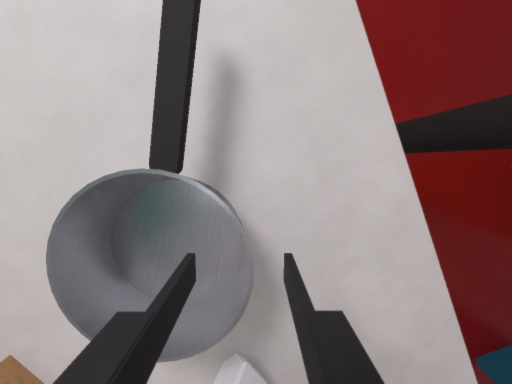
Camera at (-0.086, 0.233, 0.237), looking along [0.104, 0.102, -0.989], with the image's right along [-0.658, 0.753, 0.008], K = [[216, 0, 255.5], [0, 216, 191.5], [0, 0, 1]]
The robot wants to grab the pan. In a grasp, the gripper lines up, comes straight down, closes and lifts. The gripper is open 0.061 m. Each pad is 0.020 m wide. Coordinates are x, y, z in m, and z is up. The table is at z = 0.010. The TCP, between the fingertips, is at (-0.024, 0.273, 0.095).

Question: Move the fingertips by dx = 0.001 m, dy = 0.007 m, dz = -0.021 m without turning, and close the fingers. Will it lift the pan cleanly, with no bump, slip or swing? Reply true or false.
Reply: false
